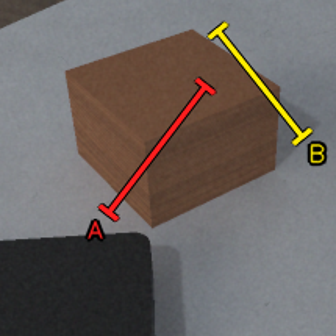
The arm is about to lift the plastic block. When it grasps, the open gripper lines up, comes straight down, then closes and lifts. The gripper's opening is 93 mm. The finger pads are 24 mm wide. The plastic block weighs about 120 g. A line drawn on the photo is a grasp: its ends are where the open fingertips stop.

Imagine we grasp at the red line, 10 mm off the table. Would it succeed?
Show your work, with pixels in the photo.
Open fingertips: (108, 212) and (205, 86)
Way in: clear.
The fingers overlap it by 30 mm from their tips.
Width at the pads: 80 mm
Once gripped, the pads press on it about 10° from head-on.
Weight: about 120 g
Center of mass: (173, 122), 6 mm horizontally from the middle of where it's gripped
The pads can hold that.
Answer: Yes.
